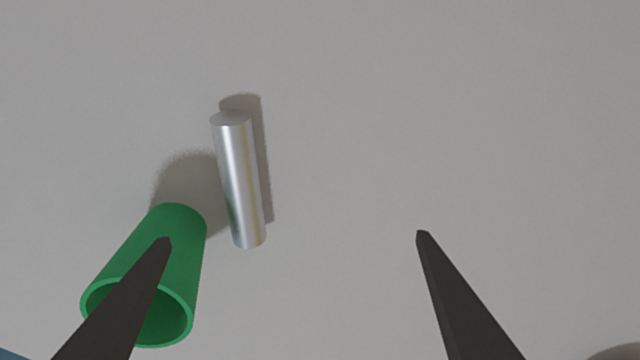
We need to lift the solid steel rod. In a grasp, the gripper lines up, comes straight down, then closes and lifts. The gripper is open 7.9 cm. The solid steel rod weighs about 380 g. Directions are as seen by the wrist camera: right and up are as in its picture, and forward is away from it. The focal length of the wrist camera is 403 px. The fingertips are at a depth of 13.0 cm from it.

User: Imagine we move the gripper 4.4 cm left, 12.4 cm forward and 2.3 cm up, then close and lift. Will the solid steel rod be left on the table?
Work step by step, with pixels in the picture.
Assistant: Open fingertips: (173, 175) and (298, 171)
Their height above the table: 2.7 cm
Way in: clear.
Between the pads: nothing. They close 0.2 cm short of it.
Answer: Yes.

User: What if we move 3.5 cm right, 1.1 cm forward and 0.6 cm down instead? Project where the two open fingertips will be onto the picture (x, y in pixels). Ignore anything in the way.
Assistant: (281, 254) and (507, 248)

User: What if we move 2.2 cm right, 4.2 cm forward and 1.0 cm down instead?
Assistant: (258, 251) and (443, 246)
